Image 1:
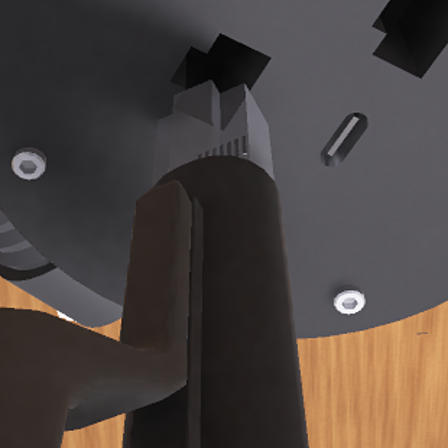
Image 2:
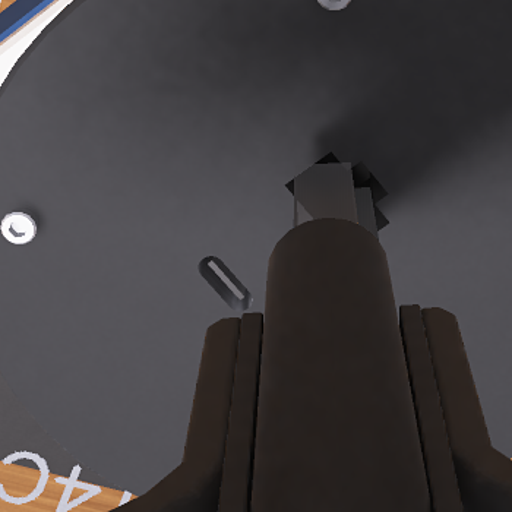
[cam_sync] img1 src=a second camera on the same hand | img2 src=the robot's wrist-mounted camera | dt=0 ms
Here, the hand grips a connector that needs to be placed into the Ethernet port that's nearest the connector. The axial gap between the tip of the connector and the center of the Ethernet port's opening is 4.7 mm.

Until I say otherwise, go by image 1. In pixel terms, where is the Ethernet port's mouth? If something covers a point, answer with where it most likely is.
[221, 83]
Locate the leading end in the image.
[213, 121]
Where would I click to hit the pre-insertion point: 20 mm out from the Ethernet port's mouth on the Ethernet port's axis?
[224, 186]
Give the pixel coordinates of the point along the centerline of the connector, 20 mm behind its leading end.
[213, 236]
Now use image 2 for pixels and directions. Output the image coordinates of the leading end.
[324, 207]
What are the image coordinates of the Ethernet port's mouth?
[337, 204]
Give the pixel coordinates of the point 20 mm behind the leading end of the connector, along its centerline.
[329, 306]
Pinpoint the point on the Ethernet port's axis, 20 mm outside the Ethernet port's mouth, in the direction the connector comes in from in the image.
[345, 296]
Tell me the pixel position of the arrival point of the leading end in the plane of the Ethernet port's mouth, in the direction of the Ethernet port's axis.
[323, 189]
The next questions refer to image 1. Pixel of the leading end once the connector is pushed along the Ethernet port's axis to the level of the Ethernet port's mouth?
[213, 99]
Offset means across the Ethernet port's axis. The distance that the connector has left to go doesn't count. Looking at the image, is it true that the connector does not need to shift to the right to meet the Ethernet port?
No
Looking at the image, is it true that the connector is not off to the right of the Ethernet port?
Yes
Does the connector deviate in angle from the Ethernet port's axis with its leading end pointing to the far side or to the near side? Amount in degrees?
far side, 0.1°
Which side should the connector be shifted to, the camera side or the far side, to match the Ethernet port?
The camera side, 2 mm.
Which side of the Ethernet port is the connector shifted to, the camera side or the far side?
The far side, 2 mm.
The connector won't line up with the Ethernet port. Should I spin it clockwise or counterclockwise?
Spin it 35.0° counterclockwise.
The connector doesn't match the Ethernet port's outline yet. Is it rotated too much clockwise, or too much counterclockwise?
It's rotated too much clockwise.
